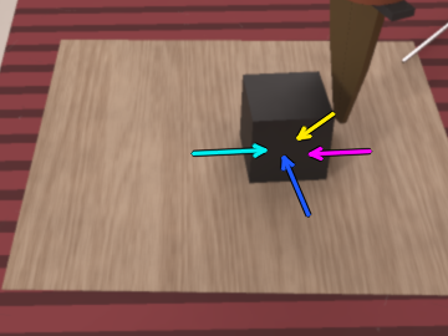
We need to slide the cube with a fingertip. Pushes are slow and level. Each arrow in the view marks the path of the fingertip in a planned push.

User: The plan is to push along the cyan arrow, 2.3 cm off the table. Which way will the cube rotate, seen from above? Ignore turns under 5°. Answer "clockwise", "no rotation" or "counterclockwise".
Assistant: counterclockwise
